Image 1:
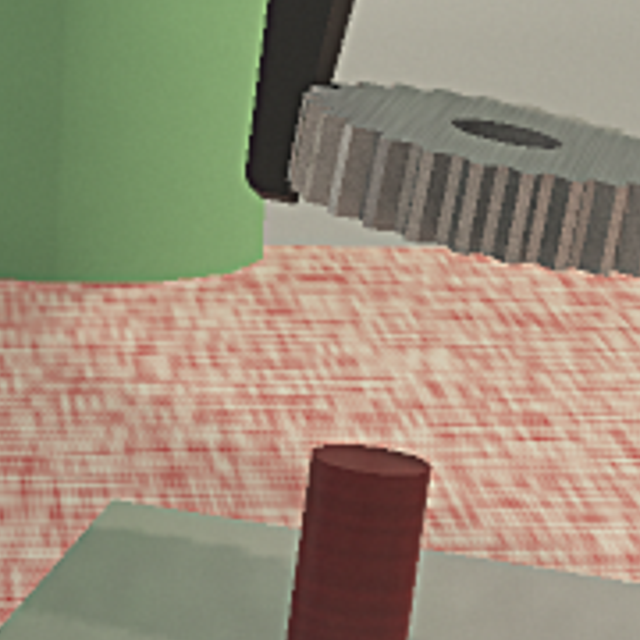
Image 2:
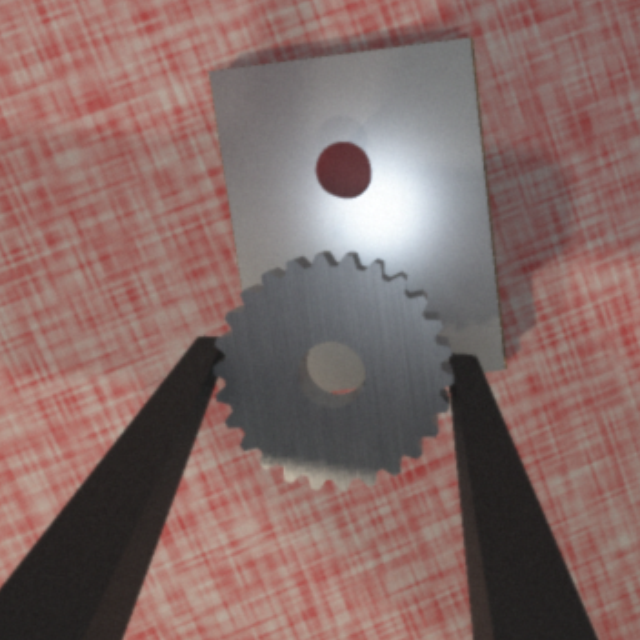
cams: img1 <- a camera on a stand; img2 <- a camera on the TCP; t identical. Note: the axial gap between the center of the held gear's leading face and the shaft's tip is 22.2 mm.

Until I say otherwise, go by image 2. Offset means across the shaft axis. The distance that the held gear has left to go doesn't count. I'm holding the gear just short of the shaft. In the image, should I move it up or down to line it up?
up

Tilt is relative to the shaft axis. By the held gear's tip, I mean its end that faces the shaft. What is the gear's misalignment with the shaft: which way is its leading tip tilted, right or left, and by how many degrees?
Right, 4 degrees

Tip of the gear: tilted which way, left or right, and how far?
4° to the right

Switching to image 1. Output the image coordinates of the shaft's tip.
(371, 459)

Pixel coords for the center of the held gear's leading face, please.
(489, 219)

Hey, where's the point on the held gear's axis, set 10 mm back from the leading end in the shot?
(505, 141)

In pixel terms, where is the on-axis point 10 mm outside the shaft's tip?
(383, 374)

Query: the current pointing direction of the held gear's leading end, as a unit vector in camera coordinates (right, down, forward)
[-0.20, 0.97, 0.11]

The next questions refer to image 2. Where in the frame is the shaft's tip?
(343, 169)

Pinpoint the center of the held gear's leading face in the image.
(338, 363)

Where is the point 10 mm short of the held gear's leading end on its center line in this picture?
(332, 373)

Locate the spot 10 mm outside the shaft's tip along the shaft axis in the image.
(341, 167)

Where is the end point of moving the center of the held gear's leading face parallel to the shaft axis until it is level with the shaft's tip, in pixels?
(343, 343)

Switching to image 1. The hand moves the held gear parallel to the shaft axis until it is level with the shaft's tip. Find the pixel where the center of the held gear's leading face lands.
(464, 395)

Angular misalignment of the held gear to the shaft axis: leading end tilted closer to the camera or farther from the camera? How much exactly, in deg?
1° farther
